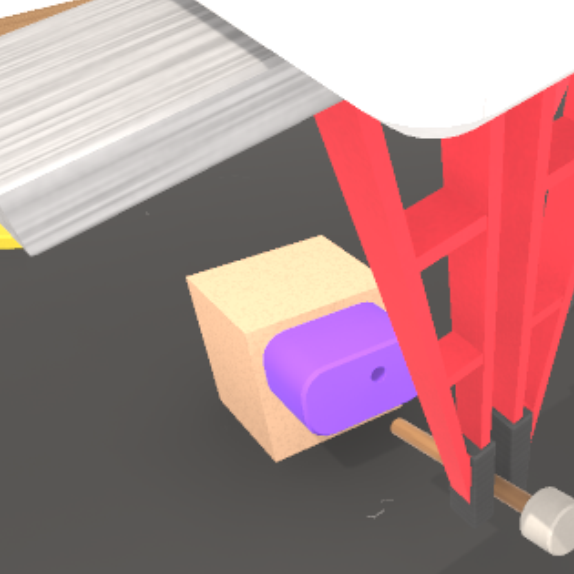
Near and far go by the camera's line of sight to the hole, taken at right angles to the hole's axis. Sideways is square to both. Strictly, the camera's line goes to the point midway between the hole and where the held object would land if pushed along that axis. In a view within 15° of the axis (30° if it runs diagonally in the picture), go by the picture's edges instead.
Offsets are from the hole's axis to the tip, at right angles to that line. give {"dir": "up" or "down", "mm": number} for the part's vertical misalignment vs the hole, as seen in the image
{"dir": "down", "mm": 6.7}
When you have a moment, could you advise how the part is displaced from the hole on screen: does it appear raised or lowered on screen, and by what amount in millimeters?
Lowered, 6.7 mm
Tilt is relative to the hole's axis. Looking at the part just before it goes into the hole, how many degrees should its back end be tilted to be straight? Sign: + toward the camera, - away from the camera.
-5°
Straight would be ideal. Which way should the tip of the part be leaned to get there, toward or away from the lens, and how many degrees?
Toward the lens, 5°
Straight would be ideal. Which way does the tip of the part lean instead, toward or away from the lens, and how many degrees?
Away from the lens, 5°
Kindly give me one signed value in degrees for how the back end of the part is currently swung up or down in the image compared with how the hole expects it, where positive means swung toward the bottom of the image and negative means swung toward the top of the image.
-7°
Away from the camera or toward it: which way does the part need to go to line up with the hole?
away
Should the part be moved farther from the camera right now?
Yes
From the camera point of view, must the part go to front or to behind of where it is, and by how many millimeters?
To behind, 3.7 mm
